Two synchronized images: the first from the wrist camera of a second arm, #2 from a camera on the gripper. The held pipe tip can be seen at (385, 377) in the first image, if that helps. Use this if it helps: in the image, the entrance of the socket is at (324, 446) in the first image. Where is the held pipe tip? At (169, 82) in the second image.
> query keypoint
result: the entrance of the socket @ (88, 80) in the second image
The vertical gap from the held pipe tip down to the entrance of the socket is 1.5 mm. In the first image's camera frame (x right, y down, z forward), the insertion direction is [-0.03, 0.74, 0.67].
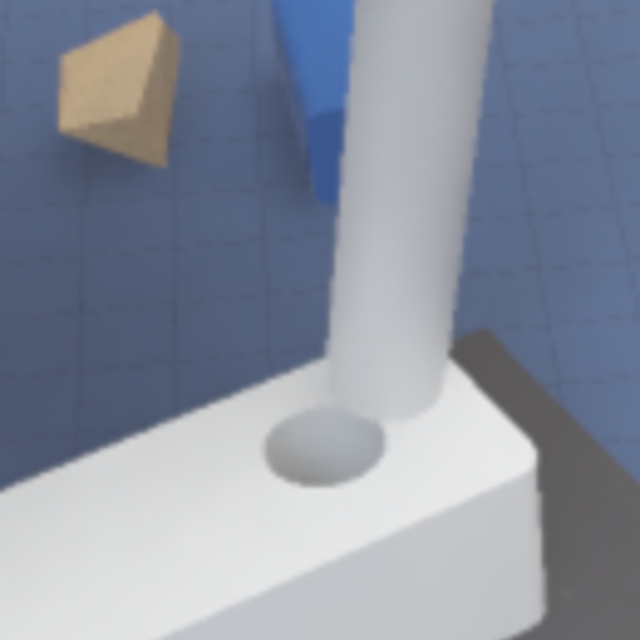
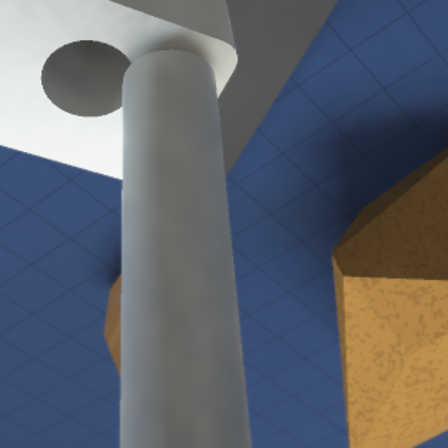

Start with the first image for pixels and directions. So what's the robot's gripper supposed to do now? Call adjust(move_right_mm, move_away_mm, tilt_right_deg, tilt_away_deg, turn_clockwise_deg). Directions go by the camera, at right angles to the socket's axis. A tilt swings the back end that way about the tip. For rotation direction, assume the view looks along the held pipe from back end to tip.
adjust(-7.5, -8.7, -8, 8, 0)
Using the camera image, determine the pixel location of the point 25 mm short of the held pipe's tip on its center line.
(402, 220)
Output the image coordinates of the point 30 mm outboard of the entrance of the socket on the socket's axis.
(296, 230)
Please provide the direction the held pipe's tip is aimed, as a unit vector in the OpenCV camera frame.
[-0.19, 0.65, 0.73]
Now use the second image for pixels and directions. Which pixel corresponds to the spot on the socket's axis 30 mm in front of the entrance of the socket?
(80, 233)
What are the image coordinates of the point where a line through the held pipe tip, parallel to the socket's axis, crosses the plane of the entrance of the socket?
(168, 76)
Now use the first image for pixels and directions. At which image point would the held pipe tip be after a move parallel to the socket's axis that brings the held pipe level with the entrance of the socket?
(386, 387)
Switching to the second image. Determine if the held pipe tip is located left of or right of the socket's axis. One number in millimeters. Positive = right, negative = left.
12
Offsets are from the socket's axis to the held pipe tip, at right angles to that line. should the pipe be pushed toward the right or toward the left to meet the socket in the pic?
toward the left
